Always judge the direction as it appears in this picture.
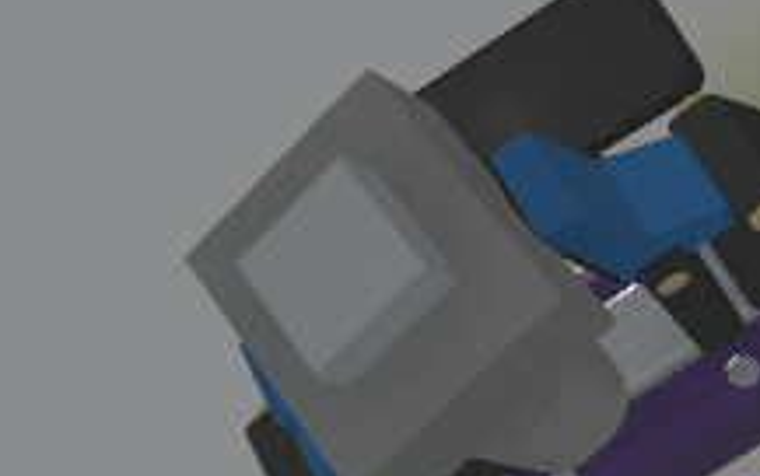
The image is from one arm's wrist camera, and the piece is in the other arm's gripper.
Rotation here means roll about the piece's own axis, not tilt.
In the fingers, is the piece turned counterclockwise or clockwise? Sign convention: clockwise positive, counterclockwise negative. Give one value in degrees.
-9
